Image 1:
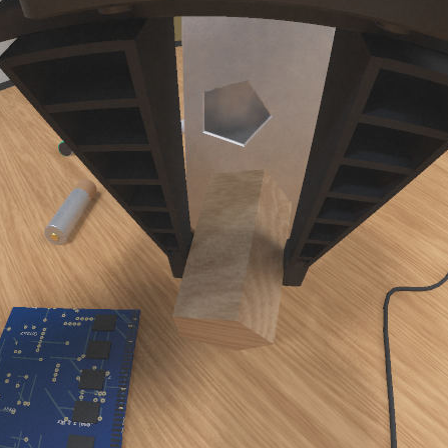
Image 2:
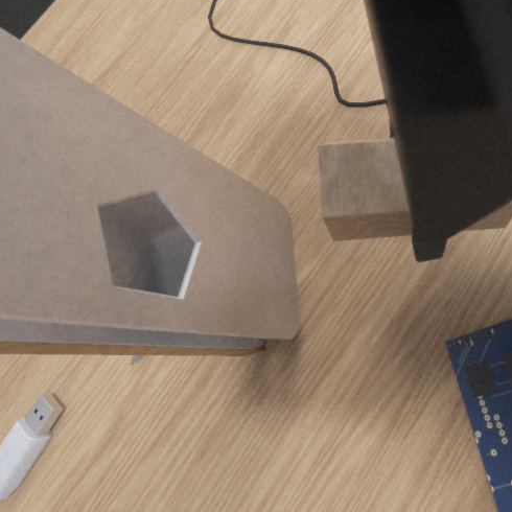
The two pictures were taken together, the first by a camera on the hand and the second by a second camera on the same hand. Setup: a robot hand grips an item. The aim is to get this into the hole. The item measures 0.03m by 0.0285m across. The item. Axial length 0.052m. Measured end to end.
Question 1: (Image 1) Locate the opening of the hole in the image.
[233, 113]
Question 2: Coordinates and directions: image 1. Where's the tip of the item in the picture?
[247, 196]
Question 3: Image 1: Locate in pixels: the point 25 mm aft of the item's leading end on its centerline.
[235, 256]
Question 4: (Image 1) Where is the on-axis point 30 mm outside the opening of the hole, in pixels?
[229, 140]
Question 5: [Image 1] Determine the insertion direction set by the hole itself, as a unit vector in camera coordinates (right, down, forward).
[0.06, -0.73, 0.68]
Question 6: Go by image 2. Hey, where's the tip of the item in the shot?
[328, 188]
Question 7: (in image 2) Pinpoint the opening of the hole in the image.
[155, 243]
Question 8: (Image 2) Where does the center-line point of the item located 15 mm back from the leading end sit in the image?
[380, 184]
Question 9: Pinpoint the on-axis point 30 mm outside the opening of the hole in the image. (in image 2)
[252, 210]
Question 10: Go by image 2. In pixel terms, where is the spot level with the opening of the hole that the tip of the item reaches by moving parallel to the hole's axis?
[199, 232]
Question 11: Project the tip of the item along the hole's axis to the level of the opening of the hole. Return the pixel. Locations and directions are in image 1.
[250, 145]
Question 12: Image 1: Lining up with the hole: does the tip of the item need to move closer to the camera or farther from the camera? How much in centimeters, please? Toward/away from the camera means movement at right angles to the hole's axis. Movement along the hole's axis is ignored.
1.47 cm closer
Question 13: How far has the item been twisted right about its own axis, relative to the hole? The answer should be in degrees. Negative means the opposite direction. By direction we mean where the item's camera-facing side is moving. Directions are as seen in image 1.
0
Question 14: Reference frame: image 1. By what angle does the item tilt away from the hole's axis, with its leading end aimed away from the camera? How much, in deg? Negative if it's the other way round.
-18
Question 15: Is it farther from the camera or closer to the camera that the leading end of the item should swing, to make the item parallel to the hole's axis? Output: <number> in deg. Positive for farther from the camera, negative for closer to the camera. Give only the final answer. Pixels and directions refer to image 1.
18
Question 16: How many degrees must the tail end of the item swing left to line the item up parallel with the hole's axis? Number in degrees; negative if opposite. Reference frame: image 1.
-5
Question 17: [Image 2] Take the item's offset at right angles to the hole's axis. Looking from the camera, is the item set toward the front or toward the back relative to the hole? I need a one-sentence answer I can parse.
It is set toward the back.
